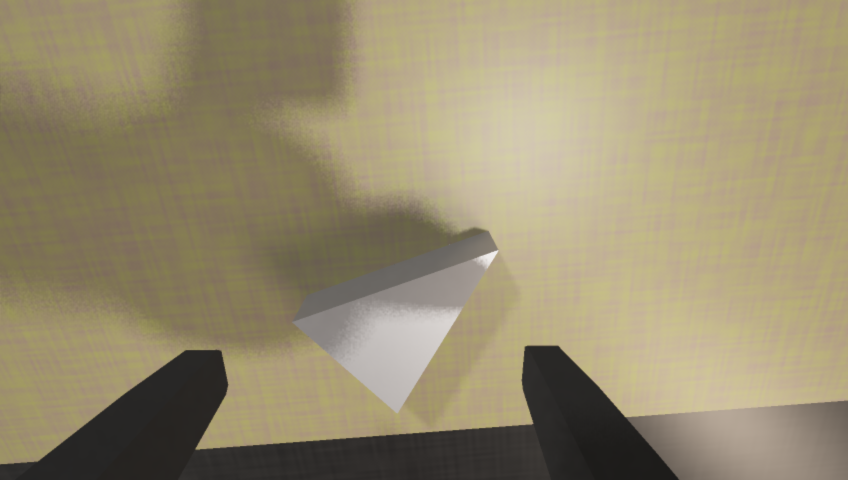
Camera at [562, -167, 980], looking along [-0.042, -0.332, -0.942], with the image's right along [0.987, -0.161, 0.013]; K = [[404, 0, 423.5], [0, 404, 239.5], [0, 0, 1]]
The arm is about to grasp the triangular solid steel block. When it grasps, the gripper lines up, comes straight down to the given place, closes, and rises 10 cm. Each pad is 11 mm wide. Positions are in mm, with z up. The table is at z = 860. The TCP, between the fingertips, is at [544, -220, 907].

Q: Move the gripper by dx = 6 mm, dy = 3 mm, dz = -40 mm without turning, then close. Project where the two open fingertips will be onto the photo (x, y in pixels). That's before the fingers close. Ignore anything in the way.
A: [298, 272] and [508, 270]

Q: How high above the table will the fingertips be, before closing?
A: 7 mm

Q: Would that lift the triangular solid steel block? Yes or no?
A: Yes

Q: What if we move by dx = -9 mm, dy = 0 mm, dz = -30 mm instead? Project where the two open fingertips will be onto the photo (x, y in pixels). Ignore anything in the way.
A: [241, 306] and [466, 303]
